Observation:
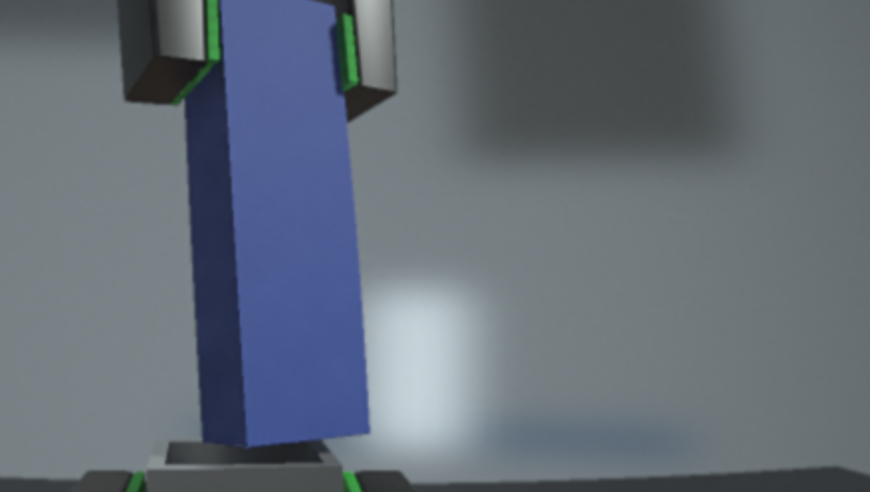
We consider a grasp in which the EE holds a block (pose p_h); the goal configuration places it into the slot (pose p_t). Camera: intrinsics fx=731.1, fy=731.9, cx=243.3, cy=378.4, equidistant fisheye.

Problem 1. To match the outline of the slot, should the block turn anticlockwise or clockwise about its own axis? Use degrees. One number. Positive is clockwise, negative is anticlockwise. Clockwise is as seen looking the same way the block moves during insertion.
+24

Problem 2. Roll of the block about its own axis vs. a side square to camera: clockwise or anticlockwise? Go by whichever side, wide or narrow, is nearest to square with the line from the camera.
anticlockwise

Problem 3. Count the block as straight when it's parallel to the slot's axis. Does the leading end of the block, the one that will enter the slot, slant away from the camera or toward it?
toward

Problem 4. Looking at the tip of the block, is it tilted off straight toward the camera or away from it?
Toward

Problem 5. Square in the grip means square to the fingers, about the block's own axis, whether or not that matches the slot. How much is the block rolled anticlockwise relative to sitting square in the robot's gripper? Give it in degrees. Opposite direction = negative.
+4

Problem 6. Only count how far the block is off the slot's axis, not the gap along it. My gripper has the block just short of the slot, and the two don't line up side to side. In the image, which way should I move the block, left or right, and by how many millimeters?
Left, 8.1 mm

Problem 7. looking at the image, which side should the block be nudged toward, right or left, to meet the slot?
left

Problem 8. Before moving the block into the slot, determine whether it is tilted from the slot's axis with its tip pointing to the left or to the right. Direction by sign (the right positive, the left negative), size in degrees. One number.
+3

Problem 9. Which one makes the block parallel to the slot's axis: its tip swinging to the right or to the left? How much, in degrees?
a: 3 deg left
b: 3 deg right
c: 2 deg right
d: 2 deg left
a

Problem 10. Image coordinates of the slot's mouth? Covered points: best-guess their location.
[241, 451]

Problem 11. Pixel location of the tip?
[285, 438]

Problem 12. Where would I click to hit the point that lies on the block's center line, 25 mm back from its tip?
[277, 305]

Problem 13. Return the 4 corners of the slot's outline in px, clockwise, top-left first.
[169, 441], [307, 439], [324, 462], [163, 465]

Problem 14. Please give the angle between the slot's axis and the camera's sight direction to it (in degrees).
78

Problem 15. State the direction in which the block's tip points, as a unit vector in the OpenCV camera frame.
[0.06, 1.00, -0.01]

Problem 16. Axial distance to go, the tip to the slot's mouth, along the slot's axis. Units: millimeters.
2.0 mm

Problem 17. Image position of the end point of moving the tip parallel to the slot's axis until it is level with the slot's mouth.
[285, 449]
